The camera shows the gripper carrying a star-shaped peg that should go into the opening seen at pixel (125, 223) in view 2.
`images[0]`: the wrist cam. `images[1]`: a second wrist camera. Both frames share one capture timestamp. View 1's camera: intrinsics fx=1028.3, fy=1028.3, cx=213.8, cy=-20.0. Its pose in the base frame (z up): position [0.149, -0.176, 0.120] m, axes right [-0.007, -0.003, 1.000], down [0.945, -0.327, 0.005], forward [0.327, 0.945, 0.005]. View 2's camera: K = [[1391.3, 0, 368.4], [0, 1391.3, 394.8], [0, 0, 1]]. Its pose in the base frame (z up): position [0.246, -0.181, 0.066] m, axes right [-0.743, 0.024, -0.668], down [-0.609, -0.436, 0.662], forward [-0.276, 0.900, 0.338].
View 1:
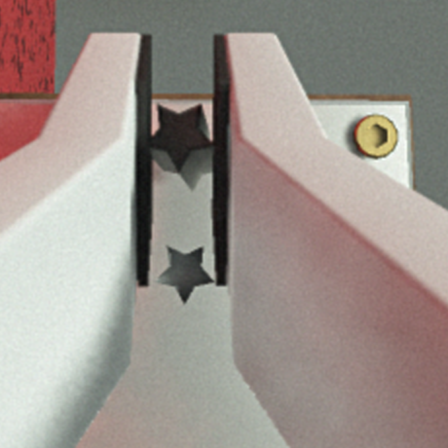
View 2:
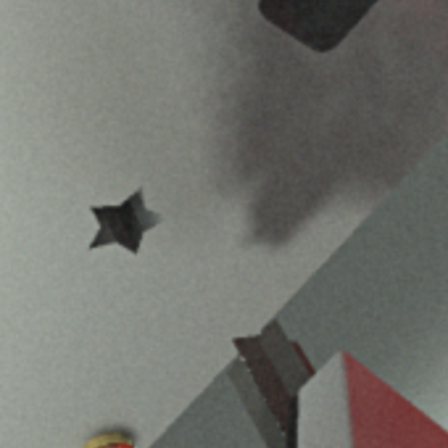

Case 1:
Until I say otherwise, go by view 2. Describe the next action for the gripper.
Tilt the star-shaped peg's rear end 2° left, pivoting on its tip. Move the star-shaped peg 6 mm left and 13 mm to the near side. Then guide it straight in.
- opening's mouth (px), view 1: [185, 272]
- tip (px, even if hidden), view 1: [192, 161]
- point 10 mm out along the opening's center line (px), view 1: [183, 273]
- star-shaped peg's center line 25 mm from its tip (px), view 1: [181, 139]
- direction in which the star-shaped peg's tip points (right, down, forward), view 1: [0.03, 0.27, 0.96]
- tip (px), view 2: [258, 347]
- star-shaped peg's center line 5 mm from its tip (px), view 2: [277, 380]
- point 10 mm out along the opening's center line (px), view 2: [156, 290]
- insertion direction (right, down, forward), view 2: [-0.40, -0.70, 0.59]
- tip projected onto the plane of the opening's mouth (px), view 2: [224, 279]
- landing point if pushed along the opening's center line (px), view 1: [193, 167]
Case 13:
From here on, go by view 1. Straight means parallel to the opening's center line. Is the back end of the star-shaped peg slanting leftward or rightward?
It slants leftward.
